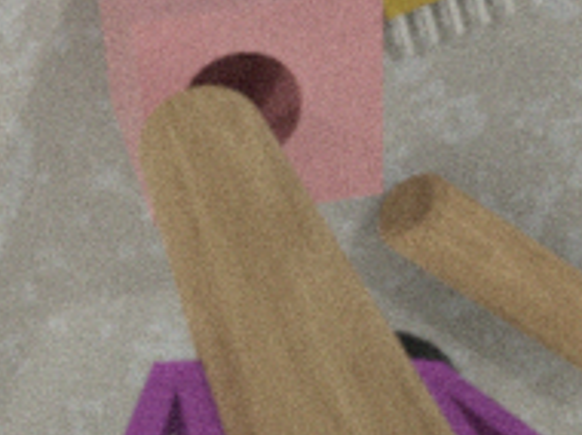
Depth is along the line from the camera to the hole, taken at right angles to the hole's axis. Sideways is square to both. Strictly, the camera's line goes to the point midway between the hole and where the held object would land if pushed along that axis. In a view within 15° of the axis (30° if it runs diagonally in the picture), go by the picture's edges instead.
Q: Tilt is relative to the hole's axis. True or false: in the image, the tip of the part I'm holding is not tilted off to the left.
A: True
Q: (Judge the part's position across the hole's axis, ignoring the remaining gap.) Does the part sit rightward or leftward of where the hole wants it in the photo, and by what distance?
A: Leftward, 7.4 mm
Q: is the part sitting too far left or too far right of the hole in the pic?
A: too far left
